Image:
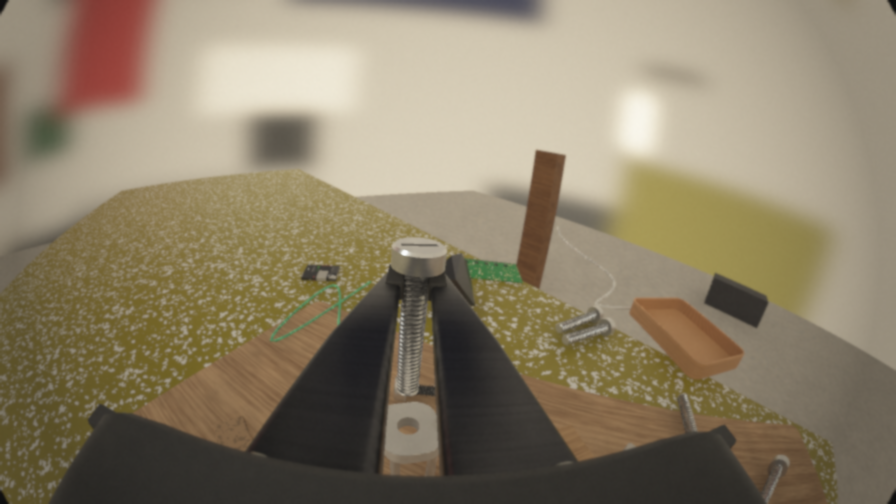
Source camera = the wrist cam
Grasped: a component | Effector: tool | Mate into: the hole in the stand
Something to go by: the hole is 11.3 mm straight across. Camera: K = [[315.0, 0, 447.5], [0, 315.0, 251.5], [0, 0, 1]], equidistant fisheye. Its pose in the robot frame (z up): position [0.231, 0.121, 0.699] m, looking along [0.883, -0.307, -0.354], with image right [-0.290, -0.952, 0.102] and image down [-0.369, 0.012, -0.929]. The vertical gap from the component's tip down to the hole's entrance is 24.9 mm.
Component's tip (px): (407, 389)
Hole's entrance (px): (408, 425)
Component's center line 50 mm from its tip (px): (415, 290)
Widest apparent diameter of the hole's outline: 23 px
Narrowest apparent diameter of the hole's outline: 17 px
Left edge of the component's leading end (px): (396, 388)
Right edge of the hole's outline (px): (419, 426)
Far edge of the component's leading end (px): (407, 382)
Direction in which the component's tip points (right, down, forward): [-0.12, 0.94, 0.33]
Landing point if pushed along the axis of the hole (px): (406, 422)
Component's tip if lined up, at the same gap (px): (409, 392)
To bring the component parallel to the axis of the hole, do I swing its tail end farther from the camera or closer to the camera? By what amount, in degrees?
Closer, 1°
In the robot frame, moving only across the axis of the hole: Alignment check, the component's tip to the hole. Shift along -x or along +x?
-x
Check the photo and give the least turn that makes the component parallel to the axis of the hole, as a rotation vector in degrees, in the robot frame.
[-2, -1, 0]
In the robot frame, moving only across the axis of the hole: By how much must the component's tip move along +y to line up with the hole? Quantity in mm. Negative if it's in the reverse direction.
-1
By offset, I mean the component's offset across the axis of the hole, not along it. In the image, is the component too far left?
Yes
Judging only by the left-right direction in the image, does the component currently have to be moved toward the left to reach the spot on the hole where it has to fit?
No
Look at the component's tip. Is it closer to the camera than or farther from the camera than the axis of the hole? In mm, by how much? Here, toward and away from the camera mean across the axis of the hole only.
Farther, 2 mm
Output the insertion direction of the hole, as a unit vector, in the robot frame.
[0.00, 0.00, -1.00]
